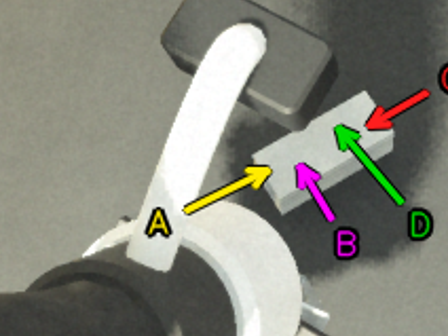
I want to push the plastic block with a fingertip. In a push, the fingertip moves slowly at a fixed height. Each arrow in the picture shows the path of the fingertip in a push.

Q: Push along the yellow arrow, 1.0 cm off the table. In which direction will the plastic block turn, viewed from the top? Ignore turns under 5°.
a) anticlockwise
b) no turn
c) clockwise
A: b
